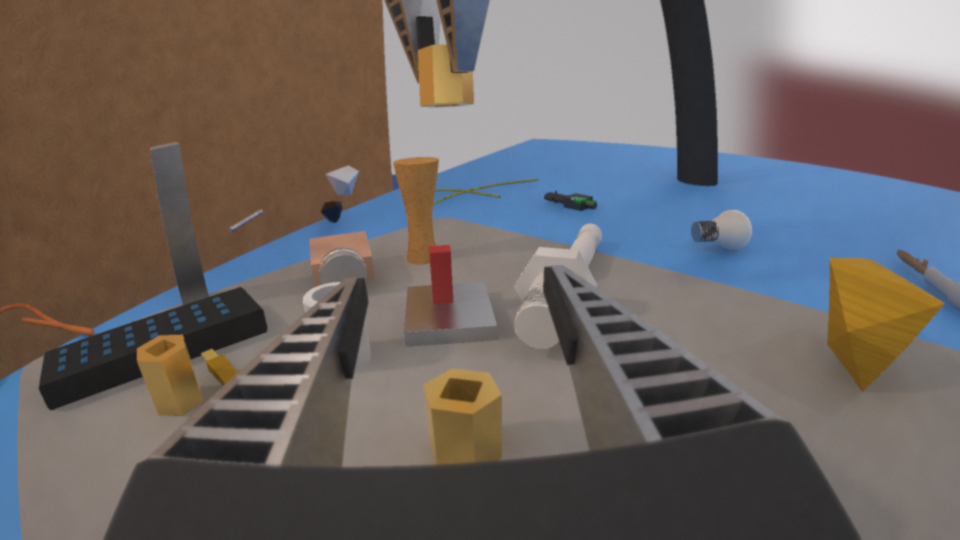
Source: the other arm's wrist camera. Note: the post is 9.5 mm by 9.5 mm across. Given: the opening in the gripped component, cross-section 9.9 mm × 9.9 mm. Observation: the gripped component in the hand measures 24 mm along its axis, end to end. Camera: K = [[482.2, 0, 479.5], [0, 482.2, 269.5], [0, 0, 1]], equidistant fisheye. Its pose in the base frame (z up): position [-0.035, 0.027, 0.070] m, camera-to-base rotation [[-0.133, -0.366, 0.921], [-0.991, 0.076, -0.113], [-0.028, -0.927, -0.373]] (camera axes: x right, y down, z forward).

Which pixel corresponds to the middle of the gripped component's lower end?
[447, 105]
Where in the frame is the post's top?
[439, 248]
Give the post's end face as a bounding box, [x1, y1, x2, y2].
[429, 244, 450, 253]
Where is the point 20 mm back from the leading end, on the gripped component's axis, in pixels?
[445, 58]
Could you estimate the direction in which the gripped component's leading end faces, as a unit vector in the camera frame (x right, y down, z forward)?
[0.04, 0.96, 0.26]
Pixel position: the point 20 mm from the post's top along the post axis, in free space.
[437, 205]
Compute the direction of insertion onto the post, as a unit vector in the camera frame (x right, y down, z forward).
[0.03, 0.93, 0.37]
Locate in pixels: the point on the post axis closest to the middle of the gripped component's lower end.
[432, 106]
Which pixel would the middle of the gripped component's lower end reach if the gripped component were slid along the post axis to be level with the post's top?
[453, 248]
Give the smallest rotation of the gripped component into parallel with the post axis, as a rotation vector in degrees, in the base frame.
[0, -7, 0]
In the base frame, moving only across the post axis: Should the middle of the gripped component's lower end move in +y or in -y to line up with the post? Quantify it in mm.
+y, 6.2 mm
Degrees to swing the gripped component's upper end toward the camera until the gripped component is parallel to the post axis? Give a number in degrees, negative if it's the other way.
7
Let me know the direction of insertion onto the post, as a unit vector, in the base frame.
[0.00, 0.00, -1.00]
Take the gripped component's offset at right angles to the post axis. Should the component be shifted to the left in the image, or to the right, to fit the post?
It should be shifted to the left.
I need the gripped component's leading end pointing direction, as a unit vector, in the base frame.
[-0.12, 0.01, -0.99]
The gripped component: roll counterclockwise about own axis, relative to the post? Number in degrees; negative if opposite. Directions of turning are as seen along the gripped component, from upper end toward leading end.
1
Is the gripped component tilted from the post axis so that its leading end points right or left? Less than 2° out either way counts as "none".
none
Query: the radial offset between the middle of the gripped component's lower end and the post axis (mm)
6.2 mm
